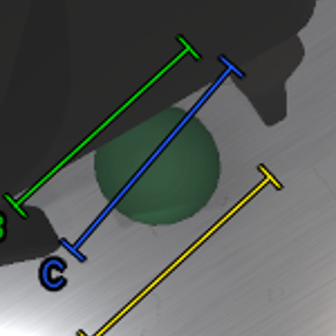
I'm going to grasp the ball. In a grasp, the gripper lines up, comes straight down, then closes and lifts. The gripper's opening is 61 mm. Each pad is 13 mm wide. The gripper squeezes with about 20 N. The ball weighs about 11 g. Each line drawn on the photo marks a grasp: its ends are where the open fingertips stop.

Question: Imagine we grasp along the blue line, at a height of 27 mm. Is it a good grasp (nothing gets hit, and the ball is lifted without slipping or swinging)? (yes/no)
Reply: no
